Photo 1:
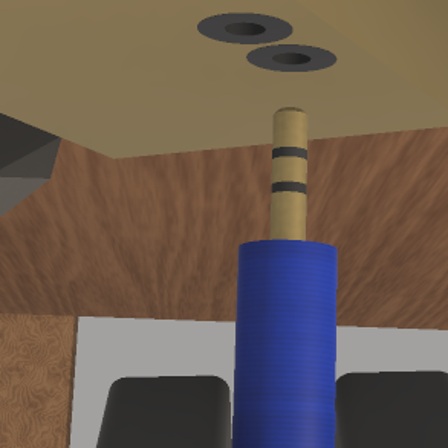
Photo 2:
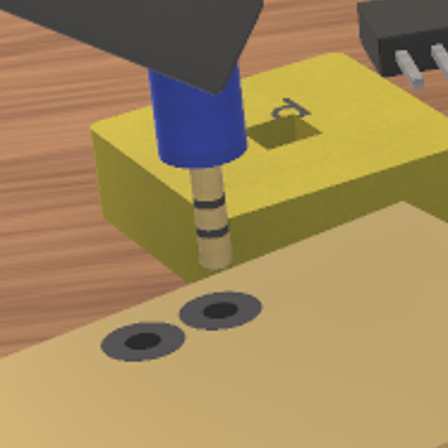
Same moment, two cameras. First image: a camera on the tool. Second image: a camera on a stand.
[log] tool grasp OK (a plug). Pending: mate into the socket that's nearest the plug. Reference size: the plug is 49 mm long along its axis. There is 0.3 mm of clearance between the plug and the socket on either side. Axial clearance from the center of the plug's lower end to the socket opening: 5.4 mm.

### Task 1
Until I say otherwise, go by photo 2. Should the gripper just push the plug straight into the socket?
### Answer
Yes. It's lined up and straight, so slide it straight in.
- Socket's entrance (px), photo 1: [291, 58]
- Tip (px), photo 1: [290, 110]
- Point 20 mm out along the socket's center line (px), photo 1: [287, 253]
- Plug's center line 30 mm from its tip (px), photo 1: [284, 417]
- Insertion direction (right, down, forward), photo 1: [0.03, -0.95, 0.32]
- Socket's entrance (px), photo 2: [220, 310]
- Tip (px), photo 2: [217, 266]
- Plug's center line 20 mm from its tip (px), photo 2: [197, 98]
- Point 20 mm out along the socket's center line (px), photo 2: [200, 145]
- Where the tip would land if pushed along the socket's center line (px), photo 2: [222, 310]
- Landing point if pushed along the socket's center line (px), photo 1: [291, 59]
